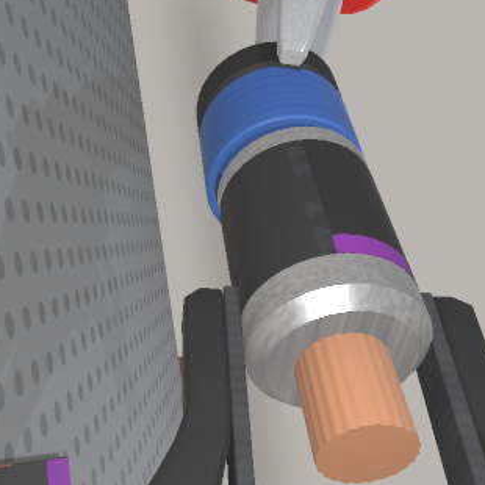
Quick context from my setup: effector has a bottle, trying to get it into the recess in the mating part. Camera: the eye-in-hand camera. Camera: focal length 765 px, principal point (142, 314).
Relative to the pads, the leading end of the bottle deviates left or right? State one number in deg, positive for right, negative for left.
-4
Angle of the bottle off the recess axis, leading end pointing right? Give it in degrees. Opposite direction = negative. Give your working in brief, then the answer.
Leading end at (290, 183)
30 mm back along its center line: (334, 339)
If it were straight, that would be at (330, 342)
The difference has a component of 4.3 px right
At about 8.91 px/mm, that's 4.3 / 8.91 = 0.5 mm
Its rear end leans asin(0.5 / 30) = 1° that way, so its leading end points left
Answer: -1
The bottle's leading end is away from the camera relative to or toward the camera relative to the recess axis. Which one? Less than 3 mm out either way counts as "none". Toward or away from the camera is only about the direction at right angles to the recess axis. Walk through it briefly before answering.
Leading end at (290, 183), recess at (285, 185)
Gap along the axis ≈ 8.4 mm
Pushed straight in, it lands at (281, 148)
Its miss has a component of 36.3 px toward the camera
Scale that way ≈ 5.21 px/mm
Offset = 36.3 / 5.21 = 7.0 mm
Answer: toward
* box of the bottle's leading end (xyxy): [230, 131, 350, 229]
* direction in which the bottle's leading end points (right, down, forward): [-0.03, -0.72, 0.70]
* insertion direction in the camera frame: [-0.02, -0.73, 0.68]
